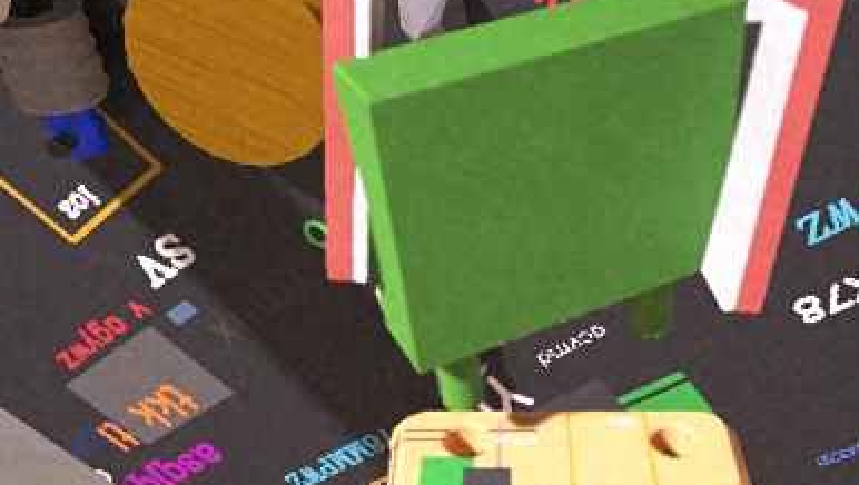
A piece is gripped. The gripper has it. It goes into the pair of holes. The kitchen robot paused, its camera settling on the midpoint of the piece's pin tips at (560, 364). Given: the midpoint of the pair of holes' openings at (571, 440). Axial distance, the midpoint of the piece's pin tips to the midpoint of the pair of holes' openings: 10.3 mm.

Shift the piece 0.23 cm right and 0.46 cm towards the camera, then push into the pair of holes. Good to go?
No. Tilt the piece's rear end 5° right, pivoting on its leading end. Roll it 26° clockwise, as seen from its rear end. Then make that move, and guide it straight in.

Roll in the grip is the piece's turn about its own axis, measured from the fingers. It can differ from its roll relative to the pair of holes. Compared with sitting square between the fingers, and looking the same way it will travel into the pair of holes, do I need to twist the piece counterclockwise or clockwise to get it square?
clockwise

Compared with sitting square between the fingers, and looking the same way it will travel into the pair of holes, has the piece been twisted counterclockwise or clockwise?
counterclockwise

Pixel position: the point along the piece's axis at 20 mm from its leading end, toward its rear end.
(554, 242)

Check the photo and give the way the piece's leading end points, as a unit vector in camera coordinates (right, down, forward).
[0.07, 0.71, 0.70]

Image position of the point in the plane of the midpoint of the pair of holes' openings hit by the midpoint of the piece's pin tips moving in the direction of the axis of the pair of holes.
(557, 417)

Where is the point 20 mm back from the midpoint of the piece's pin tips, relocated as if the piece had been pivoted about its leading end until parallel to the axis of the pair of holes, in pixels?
(568, 241)
